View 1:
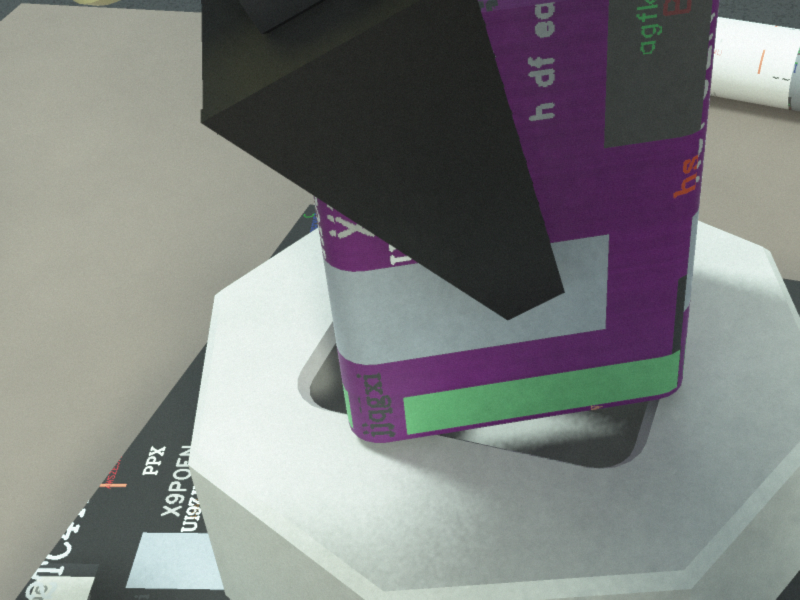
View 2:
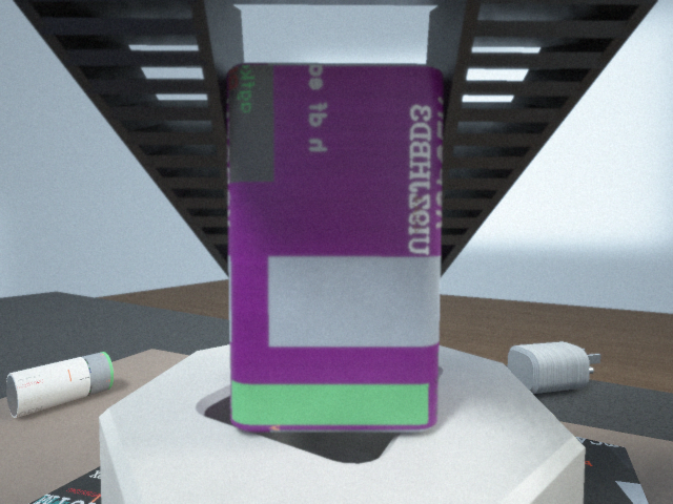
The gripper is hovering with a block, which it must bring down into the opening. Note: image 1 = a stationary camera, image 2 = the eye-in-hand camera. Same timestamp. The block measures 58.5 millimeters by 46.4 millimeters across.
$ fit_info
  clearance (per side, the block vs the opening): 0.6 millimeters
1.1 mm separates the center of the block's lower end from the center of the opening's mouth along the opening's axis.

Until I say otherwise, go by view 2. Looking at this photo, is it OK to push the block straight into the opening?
No. Twist the block 29° clockwise, as seen from its rear end. Then push it straight in.
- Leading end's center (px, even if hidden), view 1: (496, 336)
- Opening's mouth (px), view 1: (495, 341)
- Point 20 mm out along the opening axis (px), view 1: (491, 255)
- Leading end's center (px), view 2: (334, 379)
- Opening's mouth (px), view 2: (333, 383)
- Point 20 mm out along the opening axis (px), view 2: (334, 315)
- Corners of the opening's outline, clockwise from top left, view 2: (192, 406), (318, 344), (440, 365), (366, 465)
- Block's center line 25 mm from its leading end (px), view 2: (334, 293)
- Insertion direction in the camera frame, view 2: [0.00, 1.00, 0.05]
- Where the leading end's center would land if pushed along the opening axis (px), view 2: (334, 383)
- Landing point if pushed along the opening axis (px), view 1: (496, 341)
